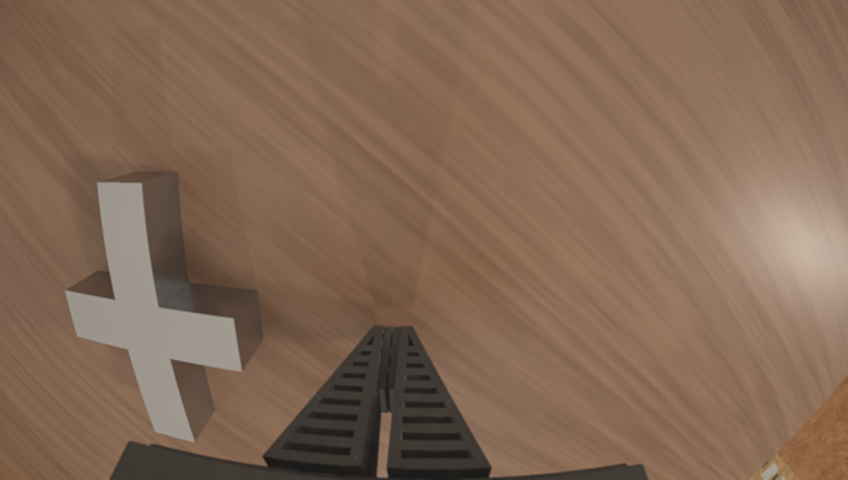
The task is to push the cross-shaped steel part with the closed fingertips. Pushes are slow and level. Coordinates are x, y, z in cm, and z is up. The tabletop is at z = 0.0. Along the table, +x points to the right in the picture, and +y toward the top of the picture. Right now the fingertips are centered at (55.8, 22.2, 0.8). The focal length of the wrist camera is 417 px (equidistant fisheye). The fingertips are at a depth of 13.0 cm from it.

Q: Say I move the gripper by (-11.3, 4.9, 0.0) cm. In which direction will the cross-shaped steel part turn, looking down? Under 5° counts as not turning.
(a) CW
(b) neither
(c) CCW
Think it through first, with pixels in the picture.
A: The push goes from (393, 339) to (86, 199).
In the picture, it goes mostly left.
The center of mass is at (157, 316). Projected to the push's height, it's at (161, 312).
The push's line passes above the center of mass.
Pushing left, above the center of mass, turns it counterclockwise.
Answer: c

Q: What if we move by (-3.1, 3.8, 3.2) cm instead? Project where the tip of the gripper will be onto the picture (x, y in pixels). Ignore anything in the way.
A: (243, 259)
